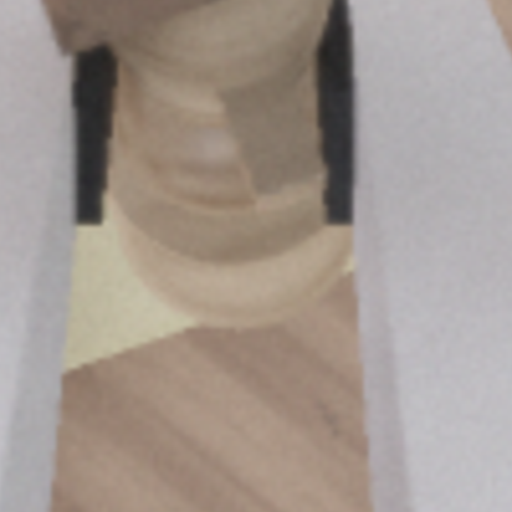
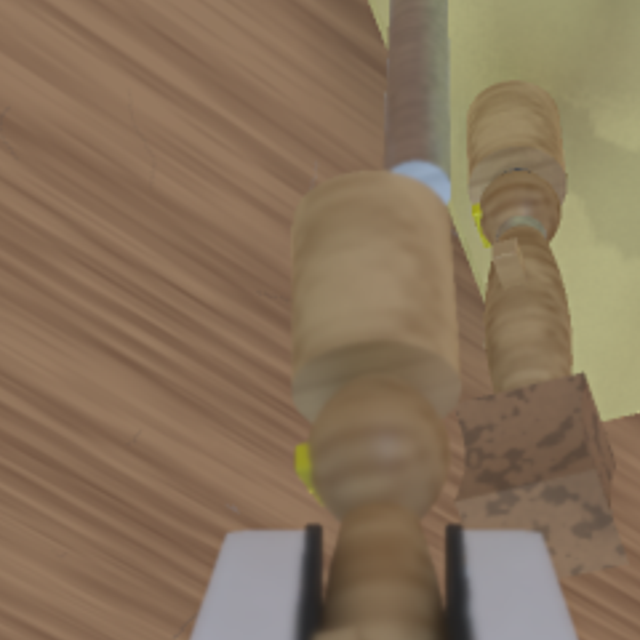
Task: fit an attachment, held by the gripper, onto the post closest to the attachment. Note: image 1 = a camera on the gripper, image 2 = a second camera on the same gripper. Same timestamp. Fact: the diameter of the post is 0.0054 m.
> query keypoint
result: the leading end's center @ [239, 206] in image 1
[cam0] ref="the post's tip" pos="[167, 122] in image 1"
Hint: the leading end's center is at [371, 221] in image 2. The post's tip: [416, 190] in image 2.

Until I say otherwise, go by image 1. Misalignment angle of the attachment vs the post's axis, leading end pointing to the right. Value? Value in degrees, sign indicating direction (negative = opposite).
3
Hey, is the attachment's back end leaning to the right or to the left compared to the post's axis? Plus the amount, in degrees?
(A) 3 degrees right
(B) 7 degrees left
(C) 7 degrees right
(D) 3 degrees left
D
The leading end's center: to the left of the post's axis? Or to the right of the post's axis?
Right
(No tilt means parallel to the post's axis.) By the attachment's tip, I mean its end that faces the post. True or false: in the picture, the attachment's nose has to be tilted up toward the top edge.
True
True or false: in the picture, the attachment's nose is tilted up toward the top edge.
False
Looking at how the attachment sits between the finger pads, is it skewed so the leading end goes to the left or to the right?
Right
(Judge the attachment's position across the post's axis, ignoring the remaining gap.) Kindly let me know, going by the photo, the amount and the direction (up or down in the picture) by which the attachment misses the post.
Down, 3.7 mm
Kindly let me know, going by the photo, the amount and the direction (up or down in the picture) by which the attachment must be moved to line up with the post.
Up, 3.7 mm
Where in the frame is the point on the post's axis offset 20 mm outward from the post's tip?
[168, 128]
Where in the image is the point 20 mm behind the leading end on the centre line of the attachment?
[226, 100]
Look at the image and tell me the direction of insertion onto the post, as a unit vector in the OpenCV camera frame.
[-0.02, 0.10, 0.99]
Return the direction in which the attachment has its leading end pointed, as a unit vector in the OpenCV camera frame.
[0.03, 0.35, 0.94]
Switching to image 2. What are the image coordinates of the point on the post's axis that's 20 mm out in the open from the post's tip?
[414, 351]
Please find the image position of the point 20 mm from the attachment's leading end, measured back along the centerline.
[378, 452]
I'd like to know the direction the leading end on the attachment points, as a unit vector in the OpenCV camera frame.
[-0.03, -0.80, 0.60]
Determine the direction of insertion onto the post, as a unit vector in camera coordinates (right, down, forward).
[0.02, -0.63, 0.78]
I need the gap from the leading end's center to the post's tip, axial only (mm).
9.7
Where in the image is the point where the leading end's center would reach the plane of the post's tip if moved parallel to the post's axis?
[374, 149]
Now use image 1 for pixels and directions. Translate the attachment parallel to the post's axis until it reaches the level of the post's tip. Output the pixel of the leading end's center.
[234, 199]
